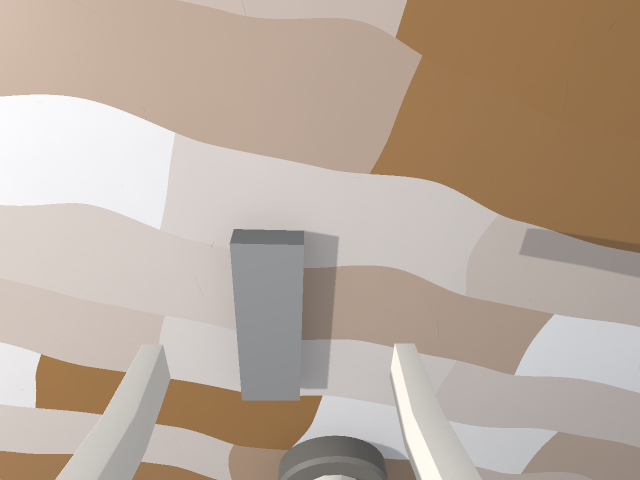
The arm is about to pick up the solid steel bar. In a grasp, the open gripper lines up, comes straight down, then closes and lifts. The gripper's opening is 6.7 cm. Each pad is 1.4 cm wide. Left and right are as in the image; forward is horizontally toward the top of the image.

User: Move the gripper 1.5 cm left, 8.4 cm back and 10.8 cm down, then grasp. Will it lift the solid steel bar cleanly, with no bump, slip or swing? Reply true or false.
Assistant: true

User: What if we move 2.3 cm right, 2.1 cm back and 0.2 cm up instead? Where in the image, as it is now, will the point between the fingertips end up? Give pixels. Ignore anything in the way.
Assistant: (355, 410)

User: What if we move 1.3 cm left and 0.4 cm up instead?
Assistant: (234, 371)

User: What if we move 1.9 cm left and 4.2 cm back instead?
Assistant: (230, 447)

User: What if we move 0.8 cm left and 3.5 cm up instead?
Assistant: (237, 479)

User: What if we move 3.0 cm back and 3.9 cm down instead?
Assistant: (288, 340)

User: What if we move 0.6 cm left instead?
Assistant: (260, 361)
